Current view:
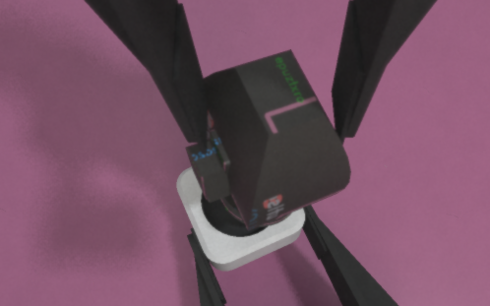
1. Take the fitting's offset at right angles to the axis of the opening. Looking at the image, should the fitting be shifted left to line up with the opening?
Yes

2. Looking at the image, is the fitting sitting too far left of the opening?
No

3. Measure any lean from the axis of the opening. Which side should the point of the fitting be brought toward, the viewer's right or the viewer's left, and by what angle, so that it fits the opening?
The viewer's right, 4°
